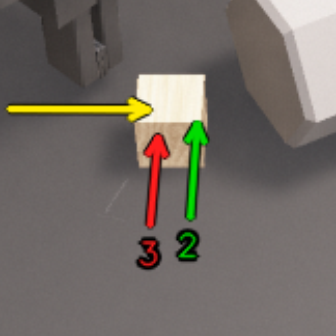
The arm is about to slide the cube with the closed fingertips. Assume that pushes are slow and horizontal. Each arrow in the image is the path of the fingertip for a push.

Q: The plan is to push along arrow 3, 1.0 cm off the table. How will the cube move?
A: It slides, and turns clockwise by about 40° (seen from above).

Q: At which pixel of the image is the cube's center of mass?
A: (171, 120)
